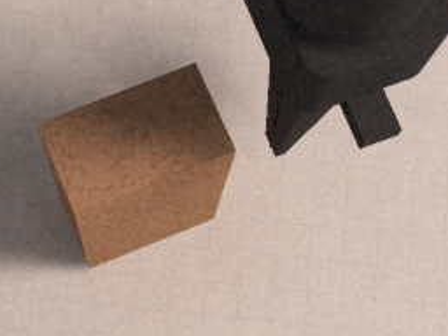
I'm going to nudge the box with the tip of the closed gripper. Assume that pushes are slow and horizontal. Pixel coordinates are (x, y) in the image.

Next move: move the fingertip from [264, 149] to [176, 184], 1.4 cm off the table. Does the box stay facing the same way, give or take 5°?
Yes
